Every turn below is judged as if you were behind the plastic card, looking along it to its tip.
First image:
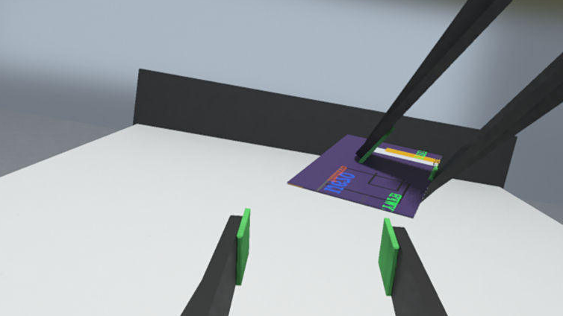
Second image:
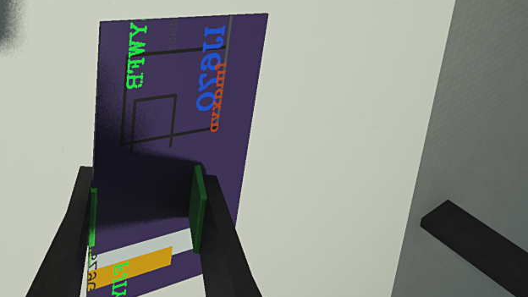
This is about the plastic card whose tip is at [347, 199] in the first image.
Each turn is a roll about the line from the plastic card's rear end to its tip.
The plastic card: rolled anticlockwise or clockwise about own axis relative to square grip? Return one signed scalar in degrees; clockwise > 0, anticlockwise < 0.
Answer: 32
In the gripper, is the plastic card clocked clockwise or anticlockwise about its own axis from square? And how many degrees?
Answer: 32° clockwise
